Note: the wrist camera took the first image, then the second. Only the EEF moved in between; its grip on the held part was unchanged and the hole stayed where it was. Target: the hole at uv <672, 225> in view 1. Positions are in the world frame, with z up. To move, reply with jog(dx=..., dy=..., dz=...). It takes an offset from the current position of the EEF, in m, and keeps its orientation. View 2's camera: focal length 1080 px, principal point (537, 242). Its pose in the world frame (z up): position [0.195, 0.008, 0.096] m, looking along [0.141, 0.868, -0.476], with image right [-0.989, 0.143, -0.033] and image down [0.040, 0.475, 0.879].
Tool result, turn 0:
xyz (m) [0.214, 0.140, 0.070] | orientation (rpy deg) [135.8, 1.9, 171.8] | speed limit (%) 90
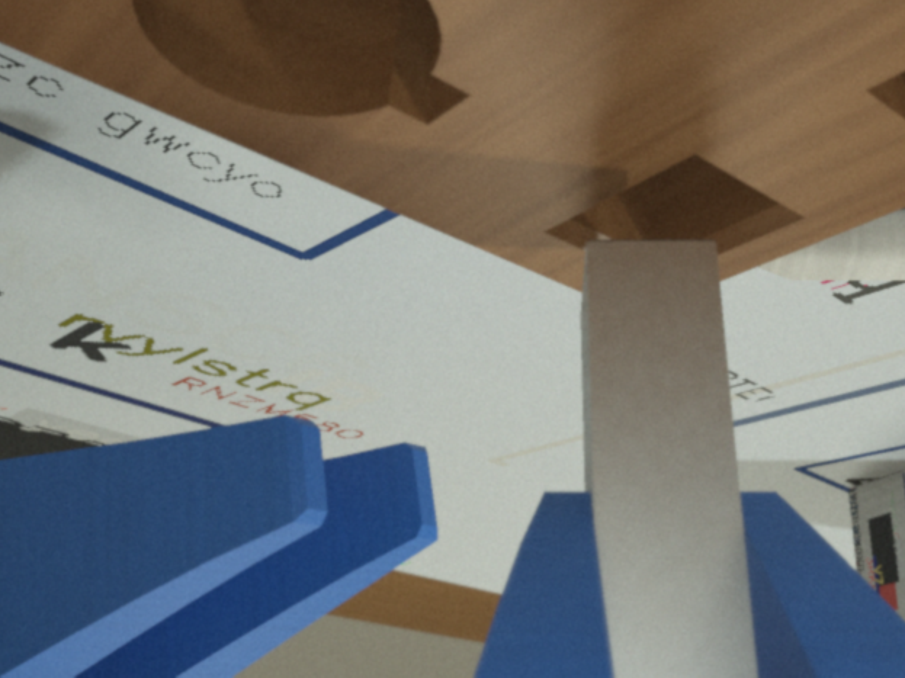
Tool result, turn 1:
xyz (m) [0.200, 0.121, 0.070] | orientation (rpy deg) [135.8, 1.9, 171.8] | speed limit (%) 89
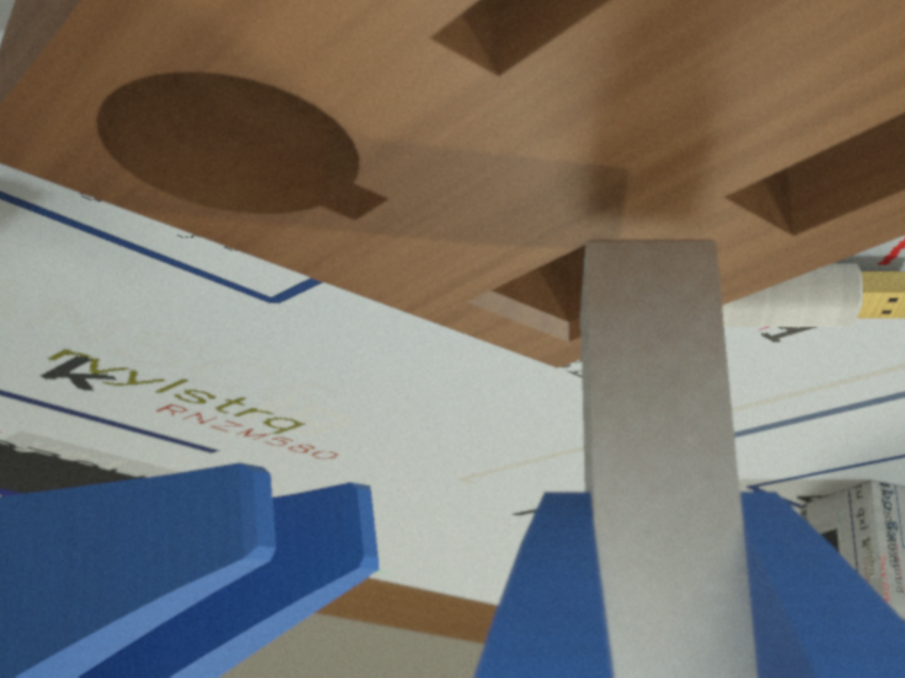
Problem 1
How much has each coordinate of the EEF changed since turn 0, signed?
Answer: [-0.014, -0.019, 0.000]
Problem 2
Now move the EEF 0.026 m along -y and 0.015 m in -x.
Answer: jog(dx=-0.015, dy=-0.026, dz=0.000)
